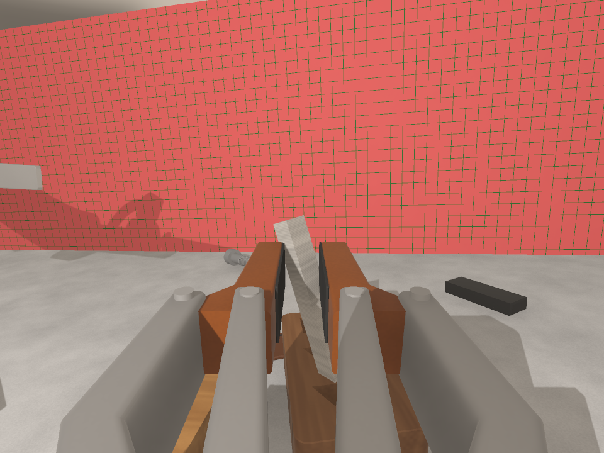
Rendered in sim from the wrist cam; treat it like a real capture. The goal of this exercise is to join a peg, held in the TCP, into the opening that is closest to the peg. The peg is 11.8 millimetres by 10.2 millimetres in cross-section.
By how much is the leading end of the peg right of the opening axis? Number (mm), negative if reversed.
1.2
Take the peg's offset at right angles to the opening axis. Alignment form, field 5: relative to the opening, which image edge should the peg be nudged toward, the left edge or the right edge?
Left edge
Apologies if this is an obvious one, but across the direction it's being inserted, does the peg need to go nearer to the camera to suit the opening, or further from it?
further
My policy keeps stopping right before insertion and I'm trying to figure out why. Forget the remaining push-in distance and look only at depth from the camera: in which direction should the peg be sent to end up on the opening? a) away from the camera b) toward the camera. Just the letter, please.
a
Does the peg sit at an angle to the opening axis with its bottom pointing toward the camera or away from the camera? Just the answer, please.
toward
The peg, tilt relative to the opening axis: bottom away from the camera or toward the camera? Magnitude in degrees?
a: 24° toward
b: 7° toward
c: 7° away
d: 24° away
b
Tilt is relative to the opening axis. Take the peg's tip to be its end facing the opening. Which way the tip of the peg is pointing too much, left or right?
It points too much to the right.
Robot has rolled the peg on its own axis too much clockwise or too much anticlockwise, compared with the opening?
clockwise
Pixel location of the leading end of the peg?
(334, 373)
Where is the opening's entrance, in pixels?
(331, 391)
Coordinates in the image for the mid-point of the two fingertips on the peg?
(301, 263)
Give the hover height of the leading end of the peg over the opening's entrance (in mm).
9.9 mm
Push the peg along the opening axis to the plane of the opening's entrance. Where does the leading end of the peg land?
(334, 397)
